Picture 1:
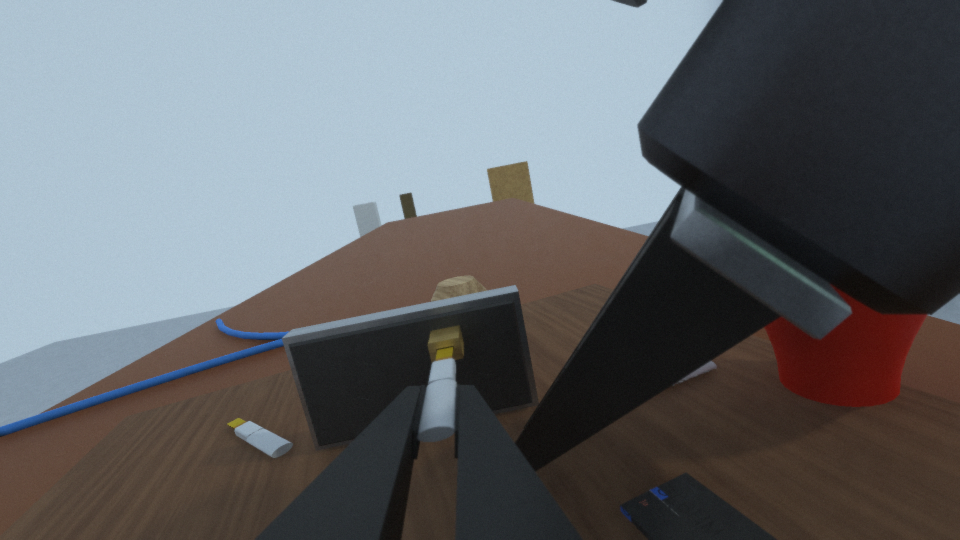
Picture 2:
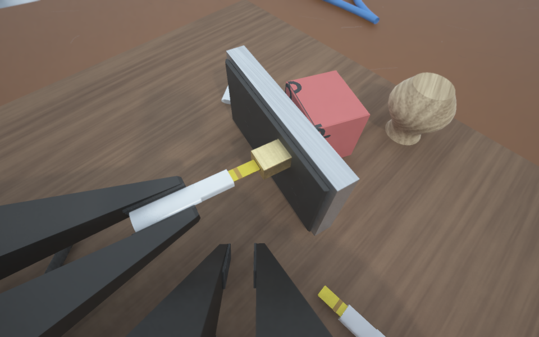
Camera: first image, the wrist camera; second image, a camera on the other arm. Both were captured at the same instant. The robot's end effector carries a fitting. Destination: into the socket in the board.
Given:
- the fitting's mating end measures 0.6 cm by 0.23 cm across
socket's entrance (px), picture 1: (445, 351)
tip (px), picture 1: (445, 351)
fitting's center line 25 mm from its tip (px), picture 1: (442, 381)
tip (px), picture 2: (257, 165)
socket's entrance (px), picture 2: (257, 165)
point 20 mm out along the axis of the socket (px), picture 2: (216, 184)
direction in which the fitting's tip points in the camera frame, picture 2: [0.86, -0.41, 0.30]
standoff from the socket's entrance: 0 mm
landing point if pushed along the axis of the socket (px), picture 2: (257, 165)
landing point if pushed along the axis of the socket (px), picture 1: (445, 351)
